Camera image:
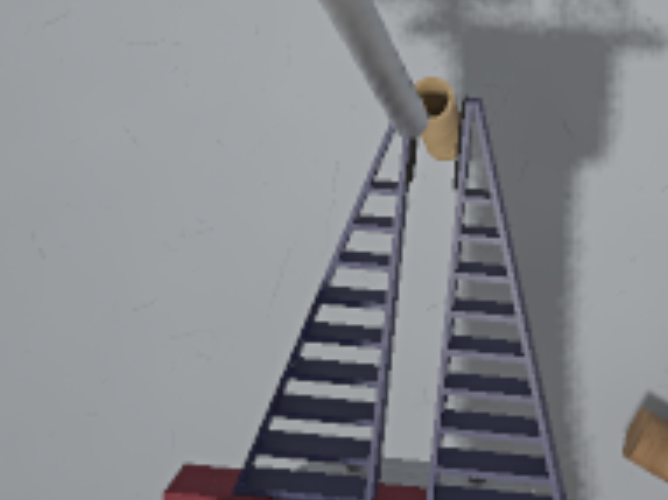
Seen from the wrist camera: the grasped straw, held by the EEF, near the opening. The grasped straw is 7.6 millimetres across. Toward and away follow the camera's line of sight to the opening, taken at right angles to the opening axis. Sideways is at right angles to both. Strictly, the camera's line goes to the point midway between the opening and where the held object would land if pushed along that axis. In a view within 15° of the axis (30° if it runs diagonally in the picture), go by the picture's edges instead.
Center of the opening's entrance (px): (430, 99)
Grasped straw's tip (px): (411, 121)
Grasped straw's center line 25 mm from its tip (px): (388, 79)
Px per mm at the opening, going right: 4.2
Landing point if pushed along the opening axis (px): (424, 150)

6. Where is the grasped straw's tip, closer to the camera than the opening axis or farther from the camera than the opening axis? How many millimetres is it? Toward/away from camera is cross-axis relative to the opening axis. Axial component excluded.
10.6 mm closer

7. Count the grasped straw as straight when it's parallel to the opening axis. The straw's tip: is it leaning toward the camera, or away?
toward
